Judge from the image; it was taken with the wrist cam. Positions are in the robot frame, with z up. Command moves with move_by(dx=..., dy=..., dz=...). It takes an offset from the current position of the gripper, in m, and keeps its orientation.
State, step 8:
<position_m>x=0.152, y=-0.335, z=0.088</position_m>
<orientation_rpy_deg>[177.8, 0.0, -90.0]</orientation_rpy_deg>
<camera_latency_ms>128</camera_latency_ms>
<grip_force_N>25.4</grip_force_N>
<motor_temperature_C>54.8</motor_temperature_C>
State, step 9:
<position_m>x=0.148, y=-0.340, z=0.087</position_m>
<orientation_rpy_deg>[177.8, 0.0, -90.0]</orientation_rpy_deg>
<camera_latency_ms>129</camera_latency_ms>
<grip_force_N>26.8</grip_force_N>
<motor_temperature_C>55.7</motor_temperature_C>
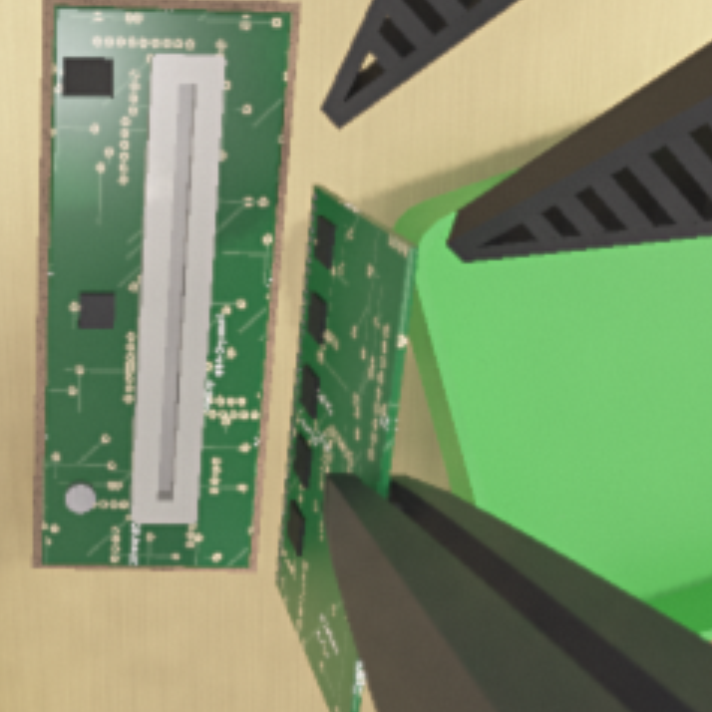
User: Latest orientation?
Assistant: [177.8, 0.0, -90.0]

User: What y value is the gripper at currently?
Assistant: -0.340 m
